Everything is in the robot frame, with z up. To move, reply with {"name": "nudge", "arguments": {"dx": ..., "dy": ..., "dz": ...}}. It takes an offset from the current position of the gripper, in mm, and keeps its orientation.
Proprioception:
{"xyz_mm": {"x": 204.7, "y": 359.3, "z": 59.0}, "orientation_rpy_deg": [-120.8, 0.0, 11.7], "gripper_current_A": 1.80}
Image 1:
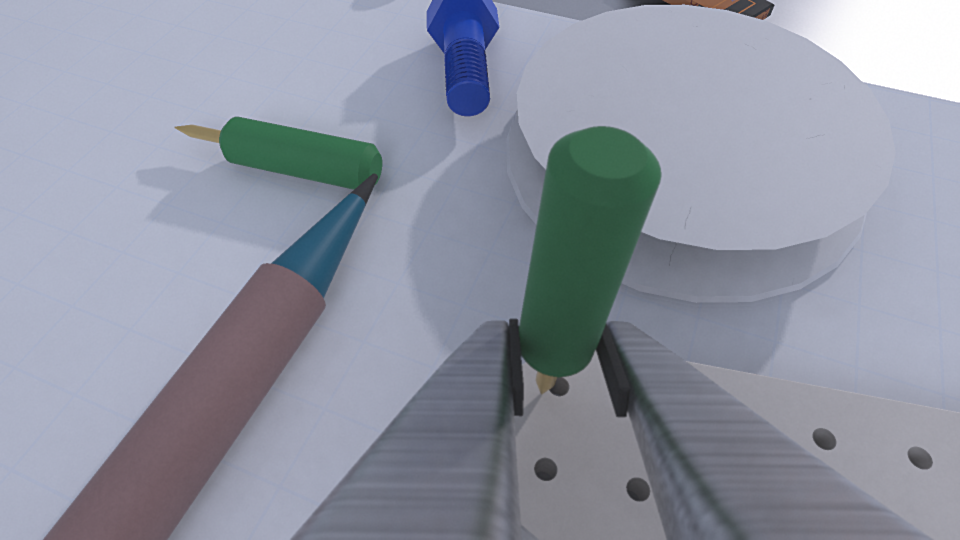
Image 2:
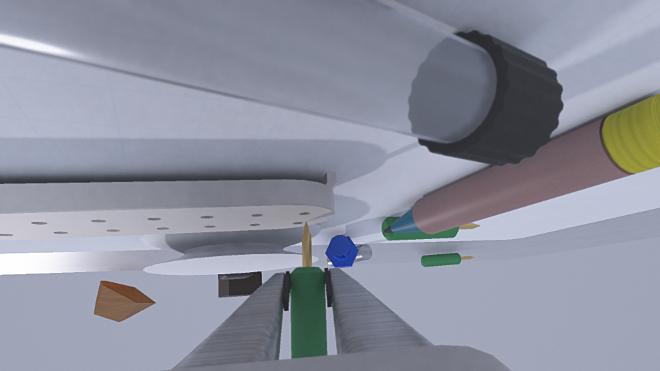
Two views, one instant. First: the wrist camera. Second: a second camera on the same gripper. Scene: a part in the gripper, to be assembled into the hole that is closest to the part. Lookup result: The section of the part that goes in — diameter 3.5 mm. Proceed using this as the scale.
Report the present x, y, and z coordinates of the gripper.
{"x": 204.7, "y": 359.3, "z": 59.0}
